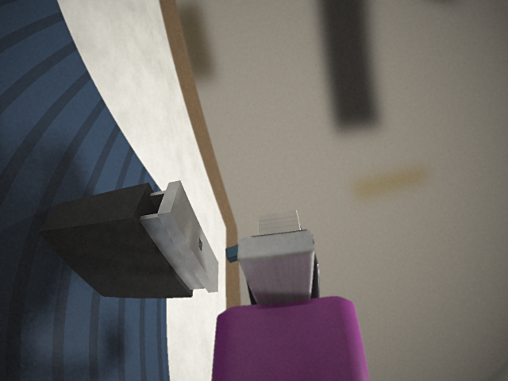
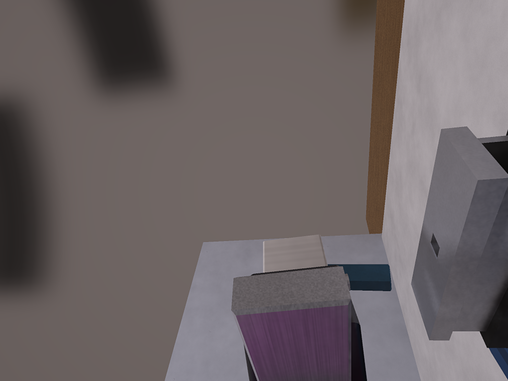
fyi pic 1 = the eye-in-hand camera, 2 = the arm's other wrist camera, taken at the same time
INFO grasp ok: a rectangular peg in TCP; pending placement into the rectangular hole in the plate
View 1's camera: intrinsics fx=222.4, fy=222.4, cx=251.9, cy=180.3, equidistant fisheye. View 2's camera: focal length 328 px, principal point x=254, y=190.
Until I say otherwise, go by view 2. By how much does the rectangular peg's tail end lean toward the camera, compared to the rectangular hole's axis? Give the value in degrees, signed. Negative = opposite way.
-9
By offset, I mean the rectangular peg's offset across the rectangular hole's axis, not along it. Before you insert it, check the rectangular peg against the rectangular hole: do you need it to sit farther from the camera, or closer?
Farther
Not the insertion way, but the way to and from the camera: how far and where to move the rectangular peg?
7.3 mm farther from the camera
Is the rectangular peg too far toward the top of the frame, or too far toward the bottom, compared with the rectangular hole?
Too far toward the bottom
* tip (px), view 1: x=227, y=255
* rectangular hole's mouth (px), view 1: x=200, y=244
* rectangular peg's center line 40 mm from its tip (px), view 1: x=292, y=233
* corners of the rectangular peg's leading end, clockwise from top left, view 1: x=225, y=249, x=227, y=253, x=229, y=262, x=226, y=258
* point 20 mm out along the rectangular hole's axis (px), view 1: x=231, y=239
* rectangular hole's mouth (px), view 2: x=434, y=245
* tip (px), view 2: x=390, y=277
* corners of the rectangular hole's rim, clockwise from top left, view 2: x=432, y=231, x=439, y=247, x=436, y=258, x=429, y=242
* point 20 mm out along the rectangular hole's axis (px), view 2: x=376, y=247
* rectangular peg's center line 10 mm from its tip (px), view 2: x=360, y=277
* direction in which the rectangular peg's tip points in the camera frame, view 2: [0.94, -0.08, -0.34]
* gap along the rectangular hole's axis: 17.7 mm
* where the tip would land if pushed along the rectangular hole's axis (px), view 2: x=446, y=276
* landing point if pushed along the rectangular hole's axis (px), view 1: x=198, y=259
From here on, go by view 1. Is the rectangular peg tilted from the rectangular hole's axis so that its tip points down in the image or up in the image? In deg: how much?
down, 9 degrees
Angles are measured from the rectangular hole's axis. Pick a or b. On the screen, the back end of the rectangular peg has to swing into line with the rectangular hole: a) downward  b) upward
a
